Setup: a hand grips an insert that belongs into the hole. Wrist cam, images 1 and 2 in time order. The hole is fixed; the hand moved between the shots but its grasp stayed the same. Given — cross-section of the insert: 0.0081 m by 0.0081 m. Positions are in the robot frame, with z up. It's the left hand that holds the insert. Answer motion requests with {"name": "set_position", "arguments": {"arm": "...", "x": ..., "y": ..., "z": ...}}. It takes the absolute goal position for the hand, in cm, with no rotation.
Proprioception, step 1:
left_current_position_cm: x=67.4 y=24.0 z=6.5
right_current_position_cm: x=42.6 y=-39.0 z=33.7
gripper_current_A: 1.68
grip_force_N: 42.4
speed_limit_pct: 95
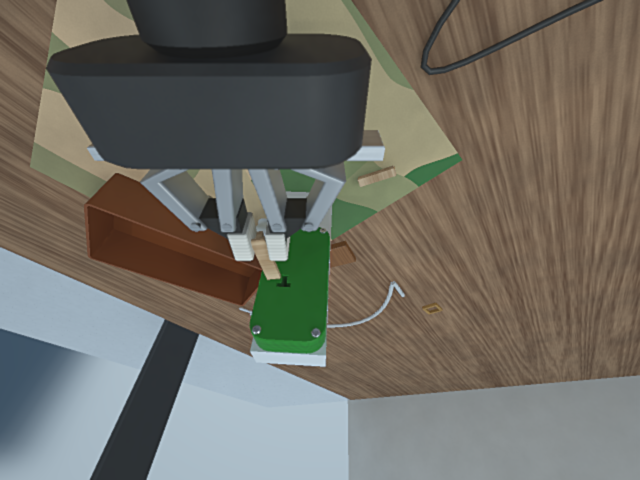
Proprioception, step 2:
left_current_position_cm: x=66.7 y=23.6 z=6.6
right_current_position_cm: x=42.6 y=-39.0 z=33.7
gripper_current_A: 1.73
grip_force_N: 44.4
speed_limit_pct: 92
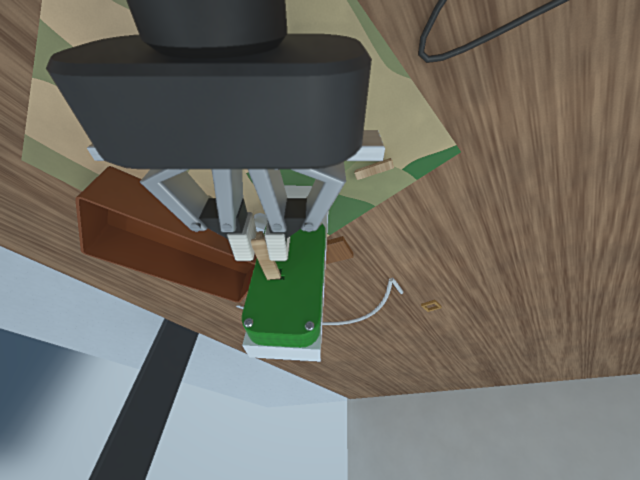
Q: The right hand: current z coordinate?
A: 33.7 cm
